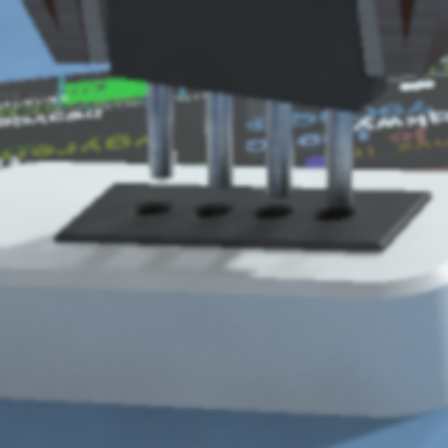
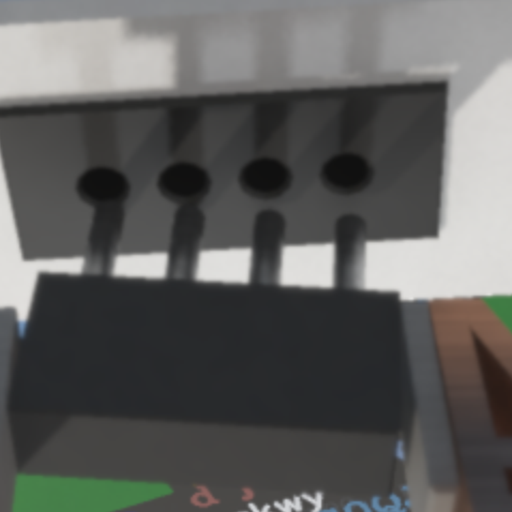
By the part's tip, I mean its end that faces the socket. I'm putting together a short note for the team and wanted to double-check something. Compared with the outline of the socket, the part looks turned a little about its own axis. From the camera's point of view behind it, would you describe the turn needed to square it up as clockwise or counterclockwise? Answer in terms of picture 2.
Counterclockwise
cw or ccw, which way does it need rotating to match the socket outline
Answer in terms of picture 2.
ccw
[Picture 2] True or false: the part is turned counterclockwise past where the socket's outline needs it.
False
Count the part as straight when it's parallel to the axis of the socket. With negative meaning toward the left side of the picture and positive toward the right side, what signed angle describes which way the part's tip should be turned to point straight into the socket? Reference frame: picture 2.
-6°
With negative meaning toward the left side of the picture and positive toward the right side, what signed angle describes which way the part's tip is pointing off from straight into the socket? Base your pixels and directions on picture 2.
+6°
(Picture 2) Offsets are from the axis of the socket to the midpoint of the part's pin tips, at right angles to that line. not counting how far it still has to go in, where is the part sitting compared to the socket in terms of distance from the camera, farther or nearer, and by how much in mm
farther, 4 mm
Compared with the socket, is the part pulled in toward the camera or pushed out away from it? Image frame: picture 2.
Pushed out
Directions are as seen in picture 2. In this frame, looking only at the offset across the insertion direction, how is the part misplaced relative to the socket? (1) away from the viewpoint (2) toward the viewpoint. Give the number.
1
